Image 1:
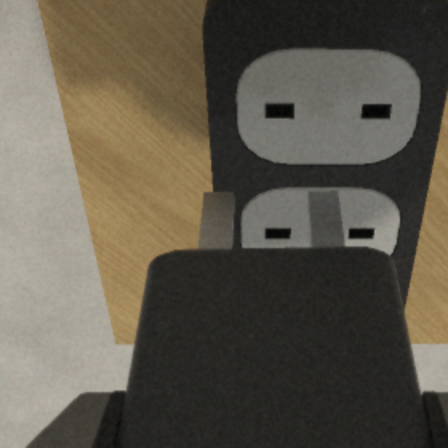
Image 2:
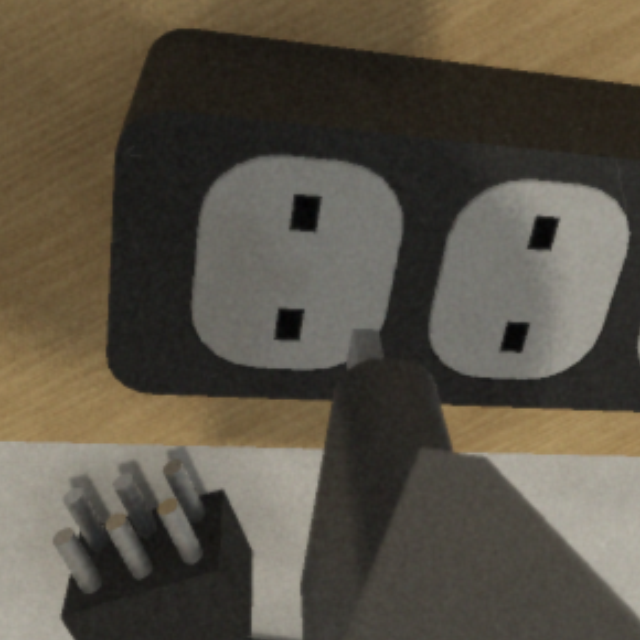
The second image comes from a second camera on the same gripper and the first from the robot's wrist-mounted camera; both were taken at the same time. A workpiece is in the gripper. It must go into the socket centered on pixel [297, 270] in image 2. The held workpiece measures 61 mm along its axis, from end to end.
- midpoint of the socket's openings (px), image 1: (328, 111)
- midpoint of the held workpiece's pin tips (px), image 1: (271, 196)
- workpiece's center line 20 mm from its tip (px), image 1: (272, 274)
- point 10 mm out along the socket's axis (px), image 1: (330, 140)
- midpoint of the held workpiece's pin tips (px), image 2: (351, 401)
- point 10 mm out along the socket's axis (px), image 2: (299, 305)
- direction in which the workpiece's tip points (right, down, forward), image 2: [-0.17, -0.43, 0.89]
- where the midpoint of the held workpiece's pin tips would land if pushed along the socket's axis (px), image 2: (342, 335)
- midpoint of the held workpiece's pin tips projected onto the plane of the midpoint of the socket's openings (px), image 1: (271, 142)
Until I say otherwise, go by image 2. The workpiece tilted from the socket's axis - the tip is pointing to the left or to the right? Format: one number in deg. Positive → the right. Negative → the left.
0
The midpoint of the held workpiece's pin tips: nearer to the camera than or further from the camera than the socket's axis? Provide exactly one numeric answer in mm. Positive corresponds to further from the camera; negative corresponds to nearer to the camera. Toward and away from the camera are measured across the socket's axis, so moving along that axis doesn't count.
14.5
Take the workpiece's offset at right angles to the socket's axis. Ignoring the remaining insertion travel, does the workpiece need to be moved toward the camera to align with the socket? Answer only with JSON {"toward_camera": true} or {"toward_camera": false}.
{"toward_camera": true}
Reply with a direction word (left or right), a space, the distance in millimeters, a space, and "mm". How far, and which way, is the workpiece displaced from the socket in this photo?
right 6.6 mm
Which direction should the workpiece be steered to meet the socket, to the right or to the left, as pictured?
It should be steered to the left.
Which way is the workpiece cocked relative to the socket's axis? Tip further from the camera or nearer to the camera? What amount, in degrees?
1 degree further
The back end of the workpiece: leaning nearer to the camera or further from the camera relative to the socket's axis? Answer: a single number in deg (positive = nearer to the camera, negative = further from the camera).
1
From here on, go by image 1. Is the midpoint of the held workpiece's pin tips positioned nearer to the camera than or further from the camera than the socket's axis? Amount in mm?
8.8 mm further
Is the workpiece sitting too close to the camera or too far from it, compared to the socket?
Too far
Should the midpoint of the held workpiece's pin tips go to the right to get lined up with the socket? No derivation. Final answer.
yes
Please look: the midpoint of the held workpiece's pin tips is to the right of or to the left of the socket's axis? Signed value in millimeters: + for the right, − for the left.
-13.2
